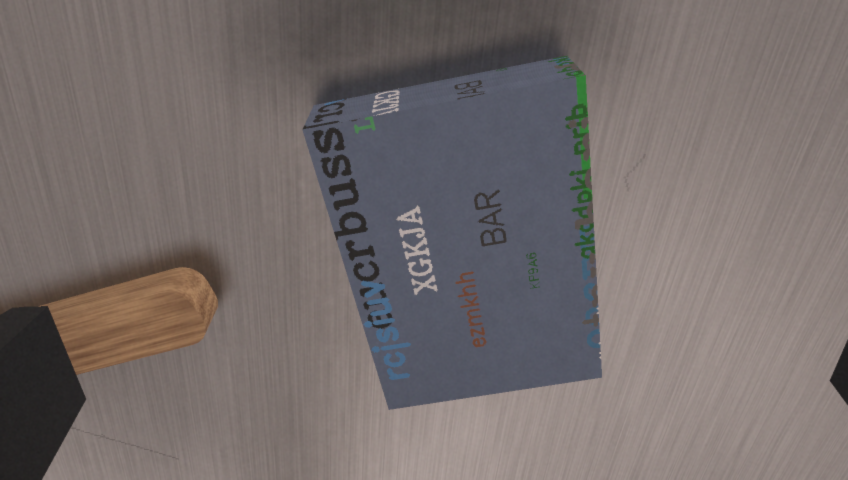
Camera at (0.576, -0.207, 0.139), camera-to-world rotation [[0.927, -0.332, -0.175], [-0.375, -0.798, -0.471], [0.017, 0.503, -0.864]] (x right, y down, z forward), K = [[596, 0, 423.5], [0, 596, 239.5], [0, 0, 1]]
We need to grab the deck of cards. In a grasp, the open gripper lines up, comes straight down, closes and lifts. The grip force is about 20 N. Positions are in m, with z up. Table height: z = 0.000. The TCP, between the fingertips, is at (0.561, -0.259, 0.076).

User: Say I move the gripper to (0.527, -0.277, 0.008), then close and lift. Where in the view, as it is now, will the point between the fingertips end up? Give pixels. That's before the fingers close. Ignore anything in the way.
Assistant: (341, 263)

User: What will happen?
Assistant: A finger hits the deck of cards on the way in.
